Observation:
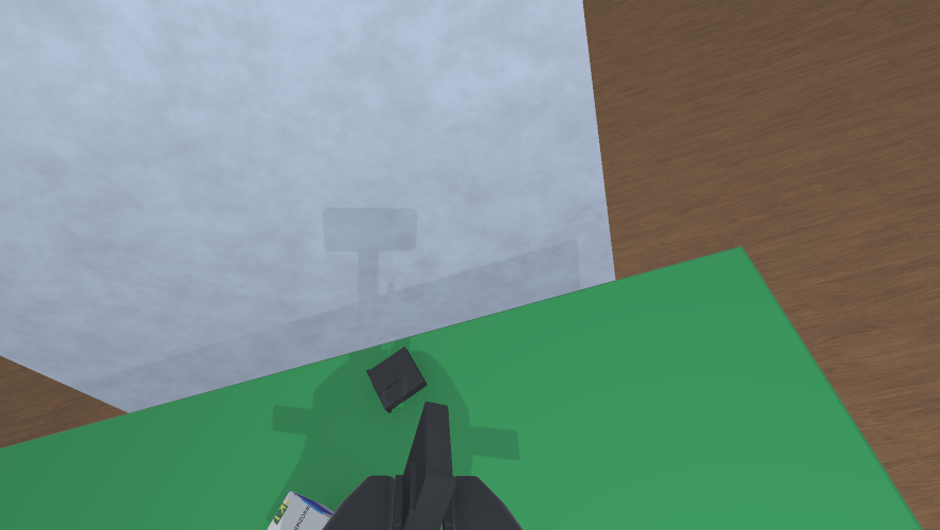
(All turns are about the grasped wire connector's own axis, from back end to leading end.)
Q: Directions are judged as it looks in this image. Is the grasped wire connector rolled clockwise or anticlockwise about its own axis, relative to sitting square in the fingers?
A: Clockwise
